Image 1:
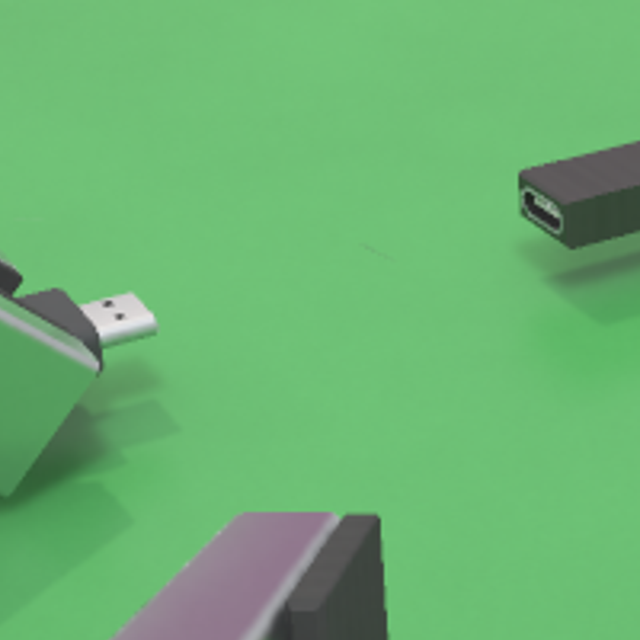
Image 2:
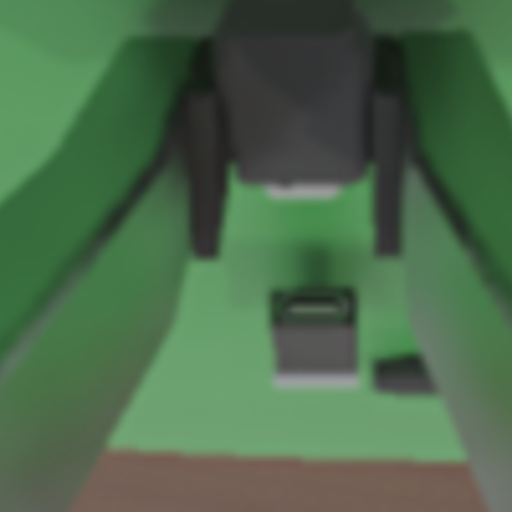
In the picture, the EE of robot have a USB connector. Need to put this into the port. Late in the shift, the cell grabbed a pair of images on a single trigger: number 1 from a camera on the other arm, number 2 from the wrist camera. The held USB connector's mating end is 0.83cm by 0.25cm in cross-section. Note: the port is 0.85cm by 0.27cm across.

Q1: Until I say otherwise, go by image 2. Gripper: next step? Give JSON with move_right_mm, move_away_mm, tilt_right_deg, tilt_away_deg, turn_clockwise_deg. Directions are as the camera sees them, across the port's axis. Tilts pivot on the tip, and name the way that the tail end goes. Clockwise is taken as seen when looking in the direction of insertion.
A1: {"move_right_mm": 0.0, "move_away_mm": 0.0, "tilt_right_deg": 0, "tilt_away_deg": 0, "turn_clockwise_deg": 0}
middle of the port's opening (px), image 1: [542, 210]
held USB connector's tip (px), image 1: [145, 313]
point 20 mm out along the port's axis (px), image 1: [386, 250]
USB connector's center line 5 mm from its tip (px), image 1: [100, 324]
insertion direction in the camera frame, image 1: [0.86, -0.23, 0.45]
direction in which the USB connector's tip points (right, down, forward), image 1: [0.86, -0.23, 0.45]
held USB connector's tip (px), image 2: [303, 186]
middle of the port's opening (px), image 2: [312, 307]
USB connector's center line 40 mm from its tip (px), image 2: [290, 18]
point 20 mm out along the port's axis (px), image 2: [309, 264]
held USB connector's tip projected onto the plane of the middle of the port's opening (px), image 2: [312, 307]
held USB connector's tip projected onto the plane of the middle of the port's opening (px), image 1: [542, 210]
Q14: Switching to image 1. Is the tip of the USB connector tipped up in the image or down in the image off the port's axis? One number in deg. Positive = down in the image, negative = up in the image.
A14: 0
